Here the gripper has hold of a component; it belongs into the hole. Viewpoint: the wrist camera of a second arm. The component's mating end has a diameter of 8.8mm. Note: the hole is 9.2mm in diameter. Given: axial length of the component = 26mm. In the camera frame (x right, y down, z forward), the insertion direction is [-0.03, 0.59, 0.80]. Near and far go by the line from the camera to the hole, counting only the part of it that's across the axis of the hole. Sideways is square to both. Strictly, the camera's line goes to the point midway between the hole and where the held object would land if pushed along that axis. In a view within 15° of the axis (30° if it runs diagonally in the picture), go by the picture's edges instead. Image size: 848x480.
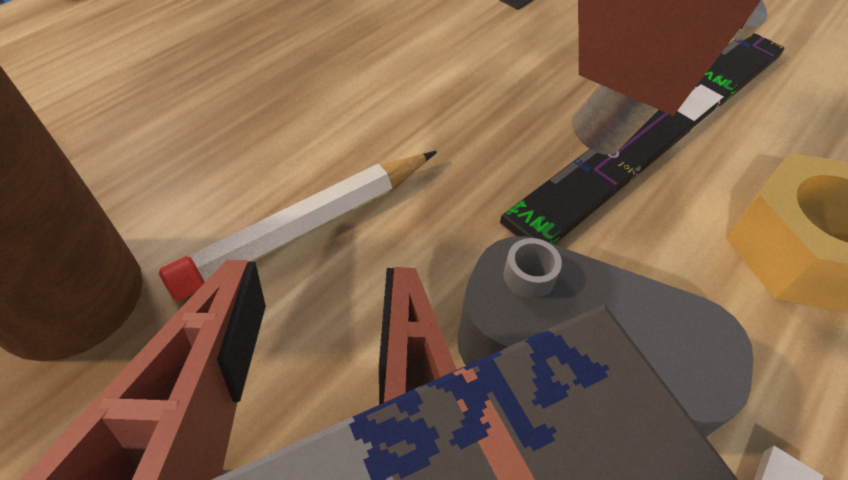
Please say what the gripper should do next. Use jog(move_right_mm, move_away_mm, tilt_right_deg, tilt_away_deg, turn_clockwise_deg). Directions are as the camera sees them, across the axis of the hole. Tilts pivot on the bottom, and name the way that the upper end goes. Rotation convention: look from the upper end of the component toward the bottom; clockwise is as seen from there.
jog(-2.9, 5.8, -18, -1, 0)
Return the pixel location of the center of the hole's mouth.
(534,259)
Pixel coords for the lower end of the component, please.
(596,131)
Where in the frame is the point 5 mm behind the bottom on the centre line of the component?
(615,110)
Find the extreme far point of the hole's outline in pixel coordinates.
(540,244)
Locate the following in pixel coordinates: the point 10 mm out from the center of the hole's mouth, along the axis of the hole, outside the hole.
(543,233)
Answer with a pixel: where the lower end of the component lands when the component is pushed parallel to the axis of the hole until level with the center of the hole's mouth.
(540,283)
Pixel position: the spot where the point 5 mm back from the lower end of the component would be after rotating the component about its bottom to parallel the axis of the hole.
(605,106)
